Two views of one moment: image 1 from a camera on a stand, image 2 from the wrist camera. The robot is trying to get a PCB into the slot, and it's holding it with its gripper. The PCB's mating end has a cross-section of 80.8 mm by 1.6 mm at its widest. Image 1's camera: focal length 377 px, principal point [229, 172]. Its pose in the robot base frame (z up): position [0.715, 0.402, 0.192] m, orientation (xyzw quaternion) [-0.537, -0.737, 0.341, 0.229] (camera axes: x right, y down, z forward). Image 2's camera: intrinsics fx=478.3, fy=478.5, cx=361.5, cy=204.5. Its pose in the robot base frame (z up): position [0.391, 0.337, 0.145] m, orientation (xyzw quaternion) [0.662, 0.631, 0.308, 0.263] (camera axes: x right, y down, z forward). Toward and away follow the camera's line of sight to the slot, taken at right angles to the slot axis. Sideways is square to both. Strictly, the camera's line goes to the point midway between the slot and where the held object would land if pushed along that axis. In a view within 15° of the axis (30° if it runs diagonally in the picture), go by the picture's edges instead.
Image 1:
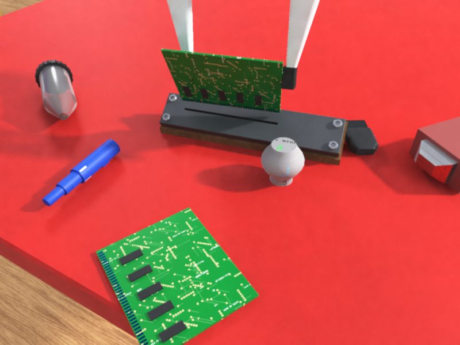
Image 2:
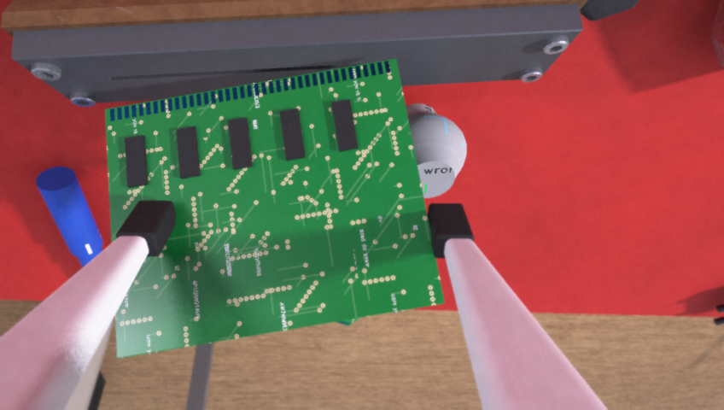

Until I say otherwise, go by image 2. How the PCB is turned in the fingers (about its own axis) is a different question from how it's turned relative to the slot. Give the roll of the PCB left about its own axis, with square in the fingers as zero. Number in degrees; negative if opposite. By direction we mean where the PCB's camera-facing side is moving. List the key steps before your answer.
Across its leading end, its midline runs from [113, 108] to [389, 60]
Square in the fingers, that would run from [107, 104] to [389, 66]
So it's rolled about 4° left
=> 4
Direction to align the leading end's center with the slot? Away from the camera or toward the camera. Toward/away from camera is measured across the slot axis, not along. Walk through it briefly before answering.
Image 2: leading end at [250, 84], slot at [252, 71]
Image 1: leading end at [230, 105], slot at [229, 116]
Let g be the gap along the axis, d the offset away from image 2's camera, and s the offset to the right in image 2
s ≈ -0.5 mm
In image 2 it looks 3.6 mm out along the axis: 0.89 g + 0.45 d = 3.6
In image 1 it looks 7.3 mm out along the axis: 0.48 g - 0.61 d - 0.63 s = 7.3
Solving: g = 7.0 mm, d = -5.9 mm
=> Away
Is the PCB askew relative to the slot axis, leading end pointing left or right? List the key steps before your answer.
Leading end at [250, 84]
50 mm back along its center line: [273, 265]
If it were straight, that would be at [256, 267]
The difference has a component of 16.7 px right
At about 4.04 px/mm, that's 16.7 / 4.04 = 4.1 mm
Its rear end leans asin(4.1 / 50) = 5° that way, so its leading end points left
=> Left
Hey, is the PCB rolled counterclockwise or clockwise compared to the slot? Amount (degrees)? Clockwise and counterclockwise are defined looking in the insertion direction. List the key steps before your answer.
Across its leading end, its midline runs from [113, 108] to [389, 60]
Matched to the slot, that would run from [107, 104] to [389, 65]
So it's rolled about 4° counterclockwise
=> Counterclockwise, 4°
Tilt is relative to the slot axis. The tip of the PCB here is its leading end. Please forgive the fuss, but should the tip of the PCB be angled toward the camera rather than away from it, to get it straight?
Yes
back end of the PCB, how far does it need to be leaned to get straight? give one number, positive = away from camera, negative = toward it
+3°
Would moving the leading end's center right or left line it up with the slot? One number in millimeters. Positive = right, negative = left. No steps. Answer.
0.5
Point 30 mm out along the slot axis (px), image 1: [221, 98]
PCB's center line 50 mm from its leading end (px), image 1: [223, 70]
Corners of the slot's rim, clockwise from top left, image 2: [112, 76], [387, 62], [386, 65], [116, 79]
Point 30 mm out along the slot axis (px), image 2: [255, 171]
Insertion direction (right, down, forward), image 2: [-0.07, -0.98, 0.19]
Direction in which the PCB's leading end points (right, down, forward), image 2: [-0.16, -0.96, 0.22]
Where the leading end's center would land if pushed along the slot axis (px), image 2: [250, 61]
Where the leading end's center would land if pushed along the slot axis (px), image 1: [231, 109]
